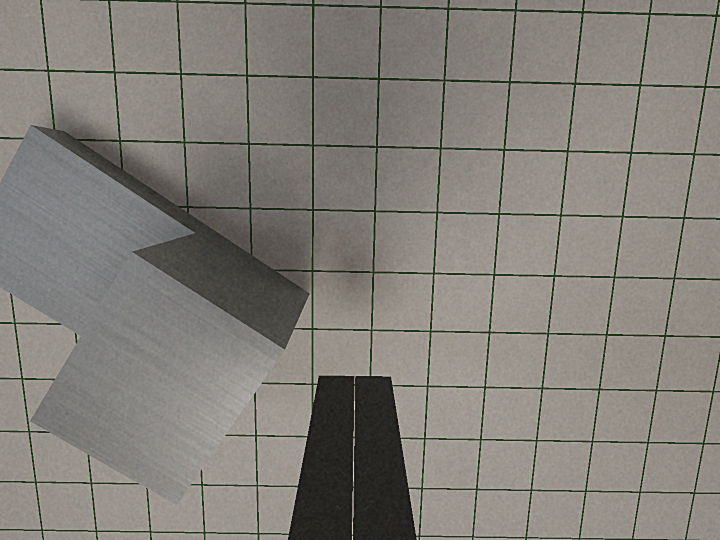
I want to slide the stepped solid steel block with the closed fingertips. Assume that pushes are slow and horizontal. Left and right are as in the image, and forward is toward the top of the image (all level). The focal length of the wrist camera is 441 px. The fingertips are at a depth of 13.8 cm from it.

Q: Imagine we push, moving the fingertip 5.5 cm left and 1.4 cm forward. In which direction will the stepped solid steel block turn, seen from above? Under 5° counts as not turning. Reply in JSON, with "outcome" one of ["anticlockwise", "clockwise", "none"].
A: {"outcome": "none"}
